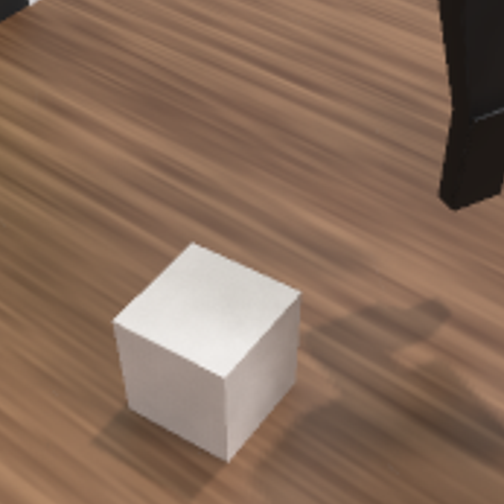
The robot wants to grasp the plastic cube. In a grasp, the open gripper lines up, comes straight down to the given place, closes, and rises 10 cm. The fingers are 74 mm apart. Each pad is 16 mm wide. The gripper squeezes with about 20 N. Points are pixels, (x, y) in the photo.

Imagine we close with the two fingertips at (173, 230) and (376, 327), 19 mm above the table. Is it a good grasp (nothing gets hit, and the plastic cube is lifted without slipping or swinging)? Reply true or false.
false
